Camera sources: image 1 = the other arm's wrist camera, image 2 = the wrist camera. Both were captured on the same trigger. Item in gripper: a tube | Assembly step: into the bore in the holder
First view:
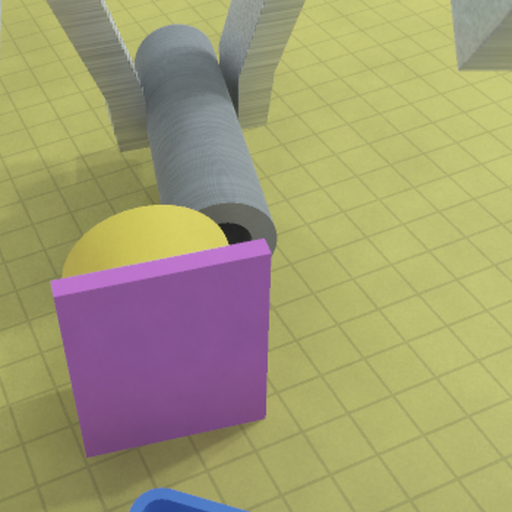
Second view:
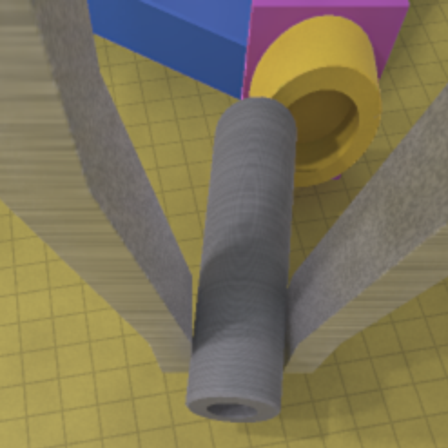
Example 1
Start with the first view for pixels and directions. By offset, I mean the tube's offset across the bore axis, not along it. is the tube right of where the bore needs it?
yes
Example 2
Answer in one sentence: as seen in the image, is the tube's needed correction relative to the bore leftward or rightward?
Its needed correction is leftward.
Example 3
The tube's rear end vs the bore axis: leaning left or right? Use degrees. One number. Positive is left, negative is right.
-5.2
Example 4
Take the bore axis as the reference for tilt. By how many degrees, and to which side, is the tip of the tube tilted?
5.2° to the left
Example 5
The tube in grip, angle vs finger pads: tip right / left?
left
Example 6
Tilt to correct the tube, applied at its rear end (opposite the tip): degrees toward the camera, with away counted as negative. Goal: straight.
3.8°
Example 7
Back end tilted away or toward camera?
away
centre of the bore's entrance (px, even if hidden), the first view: x=146, y=269
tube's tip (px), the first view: x=223, y=245
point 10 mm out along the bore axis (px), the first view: x=138, y=241
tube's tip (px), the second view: x=254, y=138
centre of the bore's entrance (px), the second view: x=314, y=135
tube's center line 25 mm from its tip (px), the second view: x=249, y=203
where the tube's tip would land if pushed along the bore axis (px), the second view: x=254, y=133
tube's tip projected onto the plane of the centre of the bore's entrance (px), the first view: x=226, y=251
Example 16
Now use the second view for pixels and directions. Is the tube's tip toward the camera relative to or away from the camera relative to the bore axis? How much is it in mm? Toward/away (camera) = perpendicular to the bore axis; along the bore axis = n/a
6.2 mm toward
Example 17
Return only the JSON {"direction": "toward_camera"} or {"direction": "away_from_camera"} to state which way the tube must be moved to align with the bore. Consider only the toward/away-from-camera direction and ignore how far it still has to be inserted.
{"direction": "away_from_camera"}
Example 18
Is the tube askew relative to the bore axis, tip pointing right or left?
right
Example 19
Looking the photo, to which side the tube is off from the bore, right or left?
Left
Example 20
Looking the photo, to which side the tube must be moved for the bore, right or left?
Right
